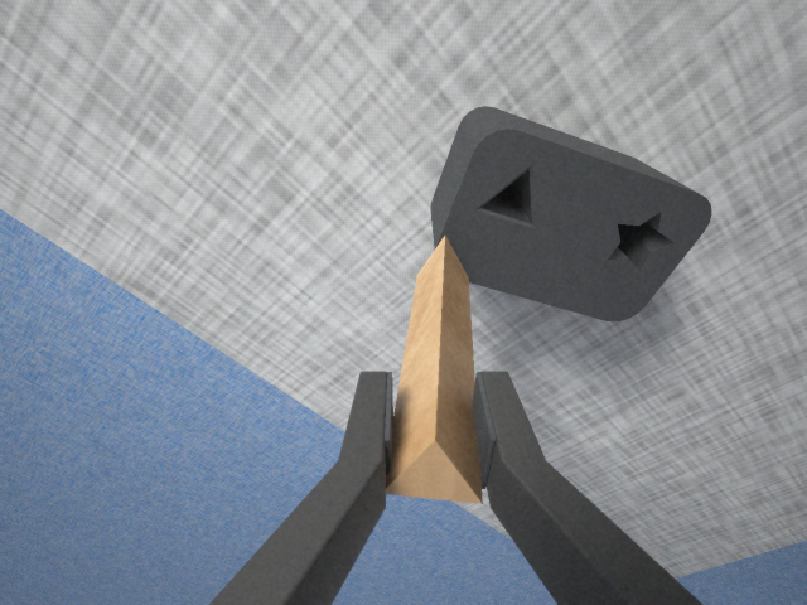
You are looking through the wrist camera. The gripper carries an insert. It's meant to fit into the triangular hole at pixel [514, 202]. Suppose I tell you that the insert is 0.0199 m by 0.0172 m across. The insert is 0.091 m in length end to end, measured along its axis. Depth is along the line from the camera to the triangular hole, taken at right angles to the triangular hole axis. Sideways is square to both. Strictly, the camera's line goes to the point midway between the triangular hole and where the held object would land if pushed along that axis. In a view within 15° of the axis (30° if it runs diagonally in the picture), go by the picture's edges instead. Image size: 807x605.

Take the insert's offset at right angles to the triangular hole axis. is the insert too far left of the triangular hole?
yes

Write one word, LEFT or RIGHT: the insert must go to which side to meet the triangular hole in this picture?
RIGHT

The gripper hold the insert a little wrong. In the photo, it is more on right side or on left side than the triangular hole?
Left side

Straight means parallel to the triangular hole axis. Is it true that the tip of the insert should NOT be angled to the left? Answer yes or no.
no

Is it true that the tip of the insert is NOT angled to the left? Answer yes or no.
yes

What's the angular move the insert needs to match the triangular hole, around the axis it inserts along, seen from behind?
17 degrees clockwise

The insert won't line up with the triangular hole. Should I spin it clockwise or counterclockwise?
Spin it 17° clockwise.

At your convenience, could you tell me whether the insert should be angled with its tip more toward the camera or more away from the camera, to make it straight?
Toward

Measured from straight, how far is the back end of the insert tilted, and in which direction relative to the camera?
3°, toward the camera

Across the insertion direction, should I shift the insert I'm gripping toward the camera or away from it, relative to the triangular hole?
I should shift it toward the camera.
